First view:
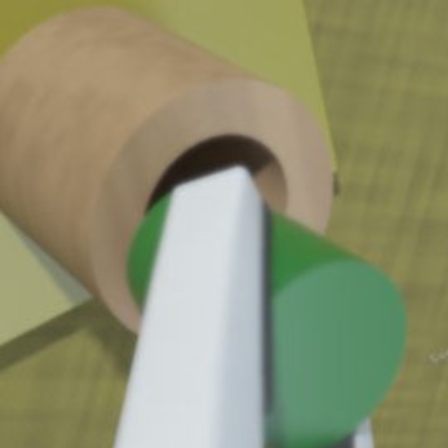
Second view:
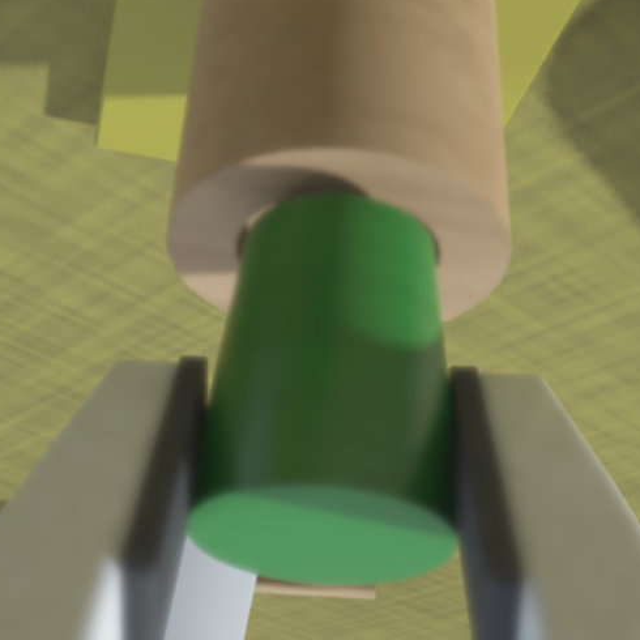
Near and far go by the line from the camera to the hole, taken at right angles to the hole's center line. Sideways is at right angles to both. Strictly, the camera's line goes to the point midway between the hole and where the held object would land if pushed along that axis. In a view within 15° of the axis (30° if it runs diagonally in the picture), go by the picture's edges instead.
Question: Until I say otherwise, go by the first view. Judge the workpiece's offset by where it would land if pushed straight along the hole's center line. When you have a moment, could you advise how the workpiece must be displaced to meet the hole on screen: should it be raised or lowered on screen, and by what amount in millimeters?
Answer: Raised, 5 mm
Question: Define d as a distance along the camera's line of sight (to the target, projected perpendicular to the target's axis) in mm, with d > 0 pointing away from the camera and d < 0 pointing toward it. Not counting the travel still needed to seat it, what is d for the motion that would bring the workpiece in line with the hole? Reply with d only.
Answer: 2
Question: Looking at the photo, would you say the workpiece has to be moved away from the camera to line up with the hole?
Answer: Yes
